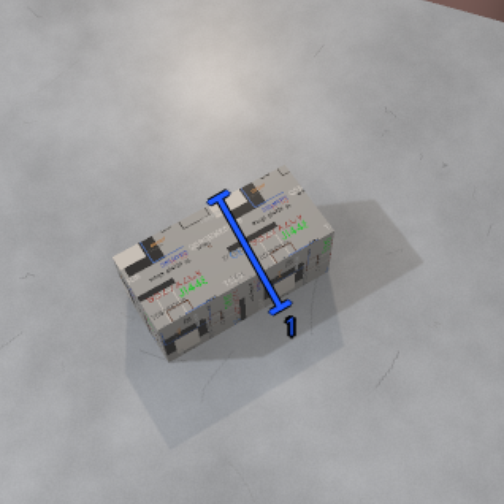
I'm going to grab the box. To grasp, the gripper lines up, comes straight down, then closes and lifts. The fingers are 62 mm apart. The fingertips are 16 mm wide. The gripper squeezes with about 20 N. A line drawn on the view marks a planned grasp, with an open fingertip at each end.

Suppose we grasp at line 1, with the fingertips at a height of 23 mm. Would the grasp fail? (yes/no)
no
